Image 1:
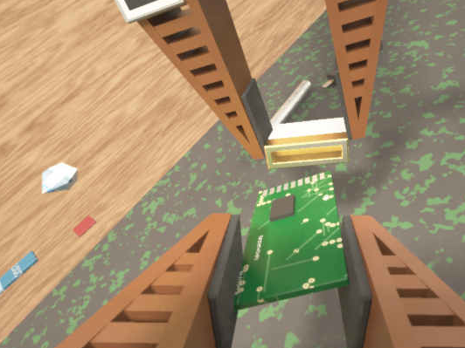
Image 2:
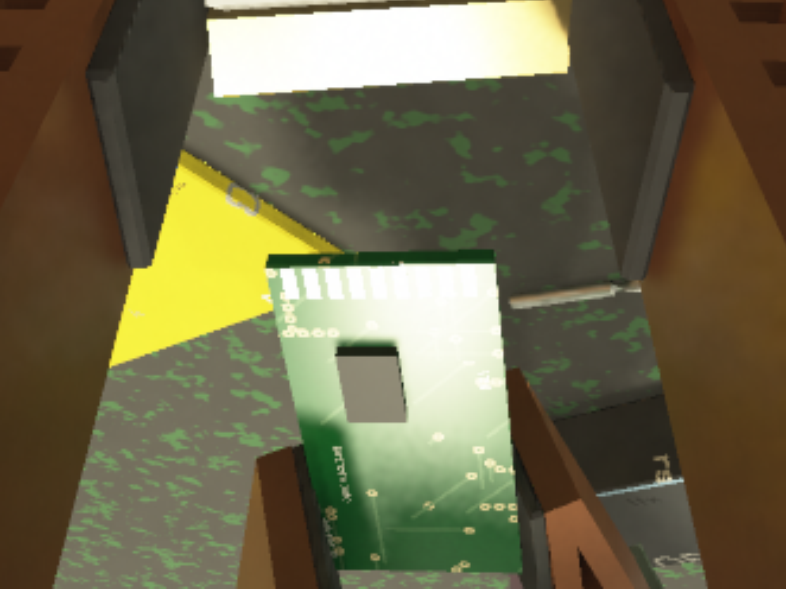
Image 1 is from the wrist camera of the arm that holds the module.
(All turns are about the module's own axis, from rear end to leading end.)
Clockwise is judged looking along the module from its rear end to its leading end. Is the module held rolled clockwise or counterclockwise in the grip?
Counterclockwise
